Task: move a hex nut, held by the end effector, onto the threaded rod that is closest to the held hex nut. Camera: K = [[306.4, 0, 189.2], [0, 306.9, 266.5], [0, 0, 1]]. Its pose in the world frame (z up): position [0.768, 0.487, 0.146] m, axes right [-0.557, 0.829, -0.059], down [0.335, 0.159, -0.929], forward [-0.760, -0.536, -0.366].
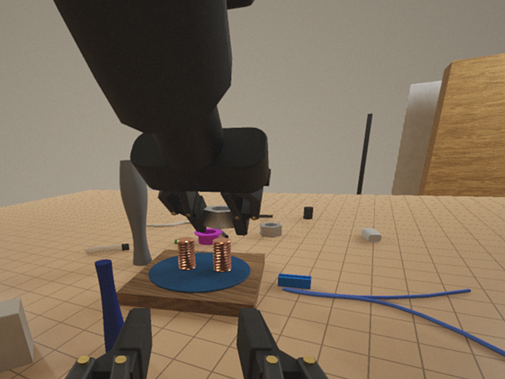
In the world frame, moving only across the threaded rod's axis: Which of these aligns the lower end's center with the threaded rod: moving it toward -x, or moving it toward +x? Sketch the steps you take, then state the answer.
Move to the right ≈ 0.7 mm, along [-0.48, 0.88, 0.00]
Move further from the camera ≈ 4.3 mm, along [-0.88, -0.48, 0.00]
x: 0.7 × -0.48 + 4.3 × -0.88 = -4.1 mm
So: -x

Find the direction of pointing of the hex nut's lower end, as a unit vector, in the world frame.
[0.01, -0.04, -1.00]

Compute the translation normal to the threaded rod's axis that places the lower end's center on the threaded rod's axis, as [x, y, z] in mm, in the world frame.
[-4.1, -1.4, 0.0]

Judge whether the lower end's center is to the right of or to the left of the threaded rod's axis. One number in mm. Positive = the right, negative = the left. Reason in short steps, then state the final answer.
Lower end at (220, 224), threaded rod at (221, 240)
Gap along the axis ≈ 17.8 mm
Pushed straight on, it lands at (221, 241)
Its miss has a component of 0.7 px to the left
Scale that way ≈ 0.95 px/mm
Offset = 0.7 / 0.95 = 0.7 mm
So: -0.7

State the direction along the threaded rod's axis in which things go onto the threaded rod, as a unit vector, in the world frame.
[0.00, 0.00, -1.00]

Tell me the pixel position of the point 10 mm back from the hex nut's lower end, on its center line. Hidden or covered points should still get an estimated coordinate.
(220, 215)

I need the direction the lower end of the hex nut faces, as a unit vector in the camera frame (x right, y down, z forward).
[0.02, 0.93, 0.38]
